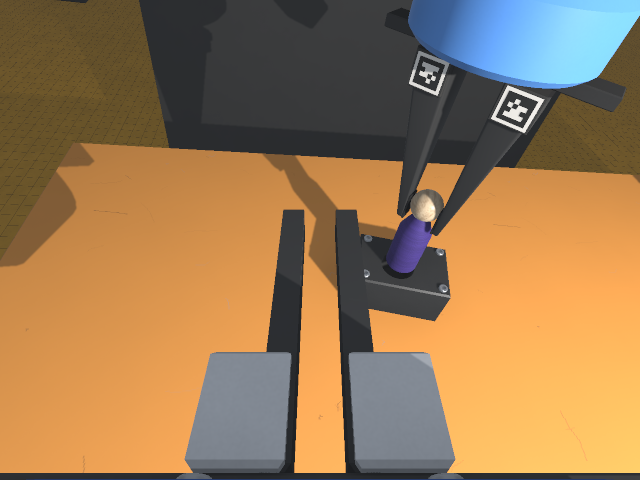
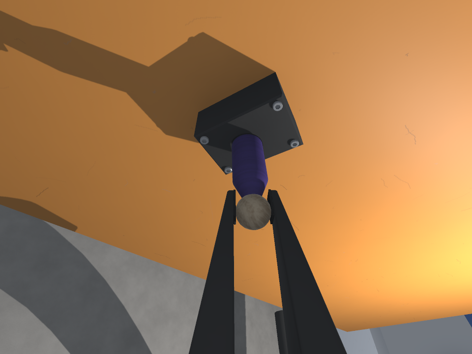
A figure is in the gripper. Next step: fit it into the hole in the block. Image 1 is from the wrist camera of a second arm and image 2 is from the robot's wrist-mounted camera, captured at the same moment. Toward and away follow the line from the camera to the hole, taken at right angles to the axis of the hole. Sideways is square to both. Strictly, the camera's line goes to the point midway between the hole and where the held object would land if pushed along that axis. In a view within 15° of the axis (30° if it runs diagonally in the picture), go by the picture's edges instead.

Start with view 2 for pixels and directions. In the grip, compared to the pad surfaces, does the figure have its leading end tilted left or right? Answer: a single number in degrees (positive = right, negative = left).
-1

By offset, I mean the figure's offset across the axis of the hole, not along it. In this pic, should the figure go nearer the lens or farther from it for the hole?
Farther

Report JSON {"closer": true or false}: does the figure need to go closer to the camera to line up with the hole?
{"closer": false}
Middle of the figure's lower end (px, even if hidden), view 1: x=400, y=260
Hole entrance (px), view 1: x=397, y=265
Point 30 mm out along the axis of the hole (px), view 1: x=410, y=237
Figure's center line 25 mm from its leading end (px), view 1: x=411, y=238
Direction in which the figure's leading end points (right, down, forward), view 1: [-0.12, 0.65, 0.75]
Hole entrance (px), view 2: x=246, y=146
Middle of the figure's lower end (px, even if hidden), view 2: x=246, y=146
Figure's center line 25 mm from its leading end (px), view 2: x=249, y=171
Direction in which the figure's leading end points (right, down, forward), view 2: [-0.03, -0.74, 0.67]
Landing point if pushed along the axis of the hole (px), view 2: x=246, y=143
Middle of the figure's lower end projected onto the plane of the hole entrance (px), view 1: x=399, y=263

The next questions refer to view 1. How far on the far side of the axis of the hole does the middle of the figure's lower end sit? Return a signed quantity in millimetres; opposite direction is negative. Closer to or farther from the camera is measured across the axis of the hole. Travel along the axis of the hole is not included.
+2.6

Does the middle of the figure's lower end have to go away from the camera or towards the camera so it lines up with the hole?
Towards
